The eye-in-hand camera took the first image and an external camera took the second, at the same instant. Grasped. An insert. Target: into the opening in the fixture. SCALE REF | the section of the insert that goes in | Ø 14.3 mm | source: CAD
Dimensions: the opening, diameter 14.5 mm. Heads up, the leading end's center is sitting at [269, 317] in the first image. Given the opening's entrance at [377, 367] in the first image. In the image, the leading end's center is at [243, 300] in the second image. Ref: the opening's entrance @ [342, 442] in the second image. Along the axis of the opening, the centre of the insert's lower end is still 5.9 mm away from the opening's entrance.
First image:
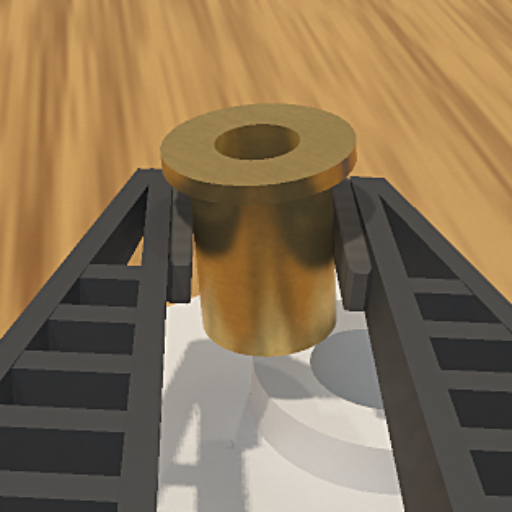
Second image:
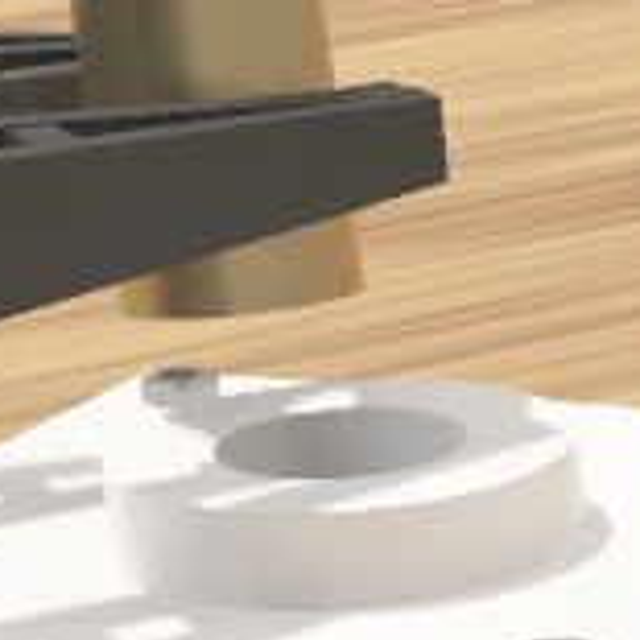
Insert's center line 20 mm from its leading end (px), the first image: [257, 147]
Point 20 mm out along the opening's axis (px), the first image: [400, 204]
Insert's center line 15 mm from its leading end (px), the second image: [203, 42]
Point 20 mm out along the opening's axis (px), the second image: [304, 96]
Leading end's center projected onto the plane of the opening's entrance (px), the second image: [254, 396]
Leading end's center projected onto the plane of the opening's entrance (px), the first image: [265, 363]

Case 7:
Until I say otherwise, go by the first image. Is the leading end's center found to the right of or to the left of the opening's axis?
Left

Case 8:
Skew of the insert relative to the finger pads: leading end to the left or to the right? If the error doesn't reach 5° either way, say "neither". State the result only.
Right

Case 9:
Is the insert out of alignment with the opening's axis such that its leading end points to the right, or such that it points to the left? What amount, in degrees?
Right, 7°

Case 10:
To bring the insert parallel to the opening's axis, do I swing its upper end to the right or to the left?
Right

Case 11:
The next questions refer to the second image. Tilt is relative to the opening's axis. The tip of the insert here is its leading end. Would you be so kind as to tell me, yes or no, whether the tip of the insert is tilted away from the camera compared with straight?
No

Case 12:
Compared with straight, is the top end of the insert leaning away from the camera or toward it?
Away
